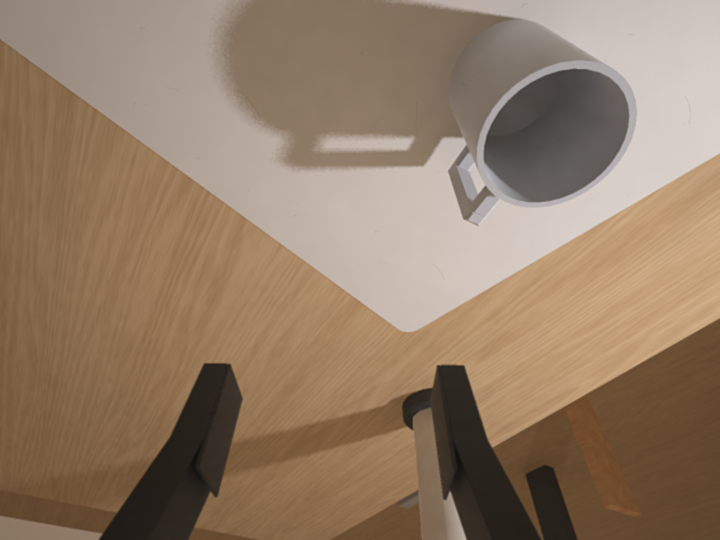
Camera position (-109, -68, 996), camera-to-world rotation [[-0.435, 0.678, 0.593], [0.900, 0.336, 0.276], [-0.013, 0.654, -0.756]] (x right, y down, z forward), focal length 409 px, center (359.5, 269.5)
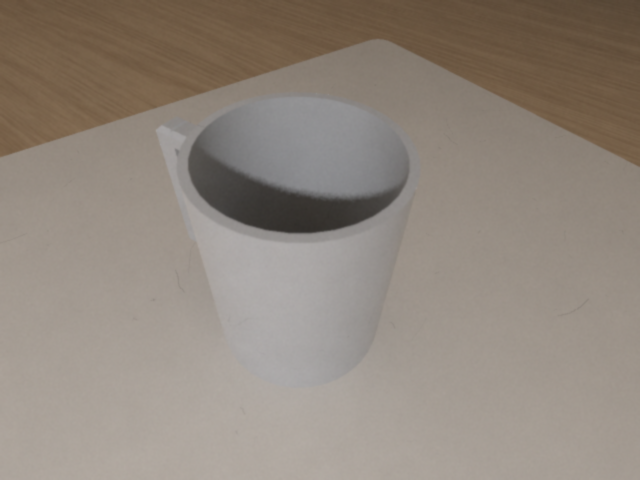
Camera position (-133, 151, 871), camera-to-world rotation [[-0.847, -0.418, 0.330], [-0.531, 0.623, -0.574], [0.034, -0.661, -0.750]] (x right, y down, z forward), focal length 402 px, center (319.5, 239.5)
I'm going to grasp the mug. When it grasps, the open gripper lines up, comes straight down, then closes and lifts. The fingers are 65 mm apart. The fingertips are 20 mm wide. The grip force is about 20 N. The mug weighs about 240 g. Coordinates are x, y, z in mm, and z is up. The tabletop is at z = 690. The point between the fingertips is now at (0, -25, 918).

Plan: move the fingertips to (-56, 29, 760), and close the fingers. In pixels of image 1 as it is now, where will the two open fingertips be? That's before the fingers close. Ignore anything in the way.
(419, 121) and (531, 120)

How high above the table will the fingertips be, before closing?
70 mm

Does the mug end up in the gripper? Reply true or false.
true

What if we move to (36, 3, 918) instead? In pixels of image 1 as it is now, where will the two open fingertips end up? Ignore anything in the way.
(284, 446) and (445, 447)

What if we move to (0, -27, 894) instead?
(249, 324) and (421, 325)

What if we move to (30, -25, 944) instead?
(194, 497) and (393, 499)

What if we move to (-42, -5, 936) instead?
(342, 377) and (601, 379)
